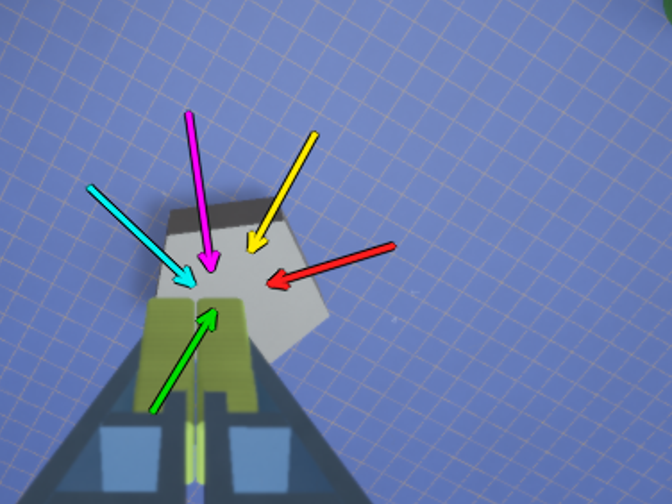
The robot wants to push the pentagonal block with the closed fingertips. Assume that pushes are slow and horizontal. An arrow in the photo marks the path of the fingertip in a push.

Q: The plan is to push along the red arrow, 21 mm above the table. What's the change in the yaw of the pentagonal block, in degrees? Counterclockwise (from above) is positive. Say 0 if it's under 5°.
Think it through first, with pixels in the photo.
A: The push goes from [392, 246] to [270, 283].
In the photo, it goes mostly left.
The center of mass is at [233, 284]. Projected to the push's height, it's at [234, 291].
The push's line passes through the center of mass.
Pushing left, through the center of mass, slides it with almost no turn.
Answer: 0
